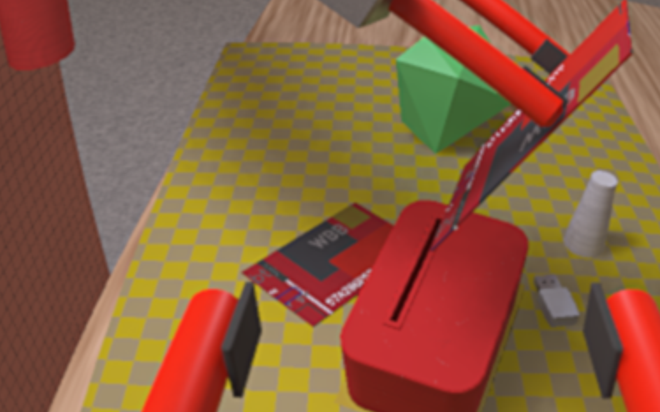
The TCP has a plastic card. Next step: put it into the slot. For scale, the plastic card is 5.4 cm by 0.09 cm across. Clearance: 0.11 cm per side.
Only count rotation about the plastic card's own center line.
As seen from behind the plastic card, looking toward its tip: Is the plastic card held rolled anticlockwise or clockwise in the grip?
anticlockwise

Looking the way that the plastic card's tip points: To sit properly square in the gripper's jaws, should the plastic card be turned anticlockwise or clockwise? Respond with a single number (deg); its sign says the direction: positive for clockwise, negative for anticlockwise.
7

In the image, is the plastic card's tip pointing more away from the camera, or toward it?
away

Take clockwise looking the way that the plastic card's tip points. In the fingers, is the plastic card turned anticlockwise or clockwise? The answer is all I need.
anticlockwise
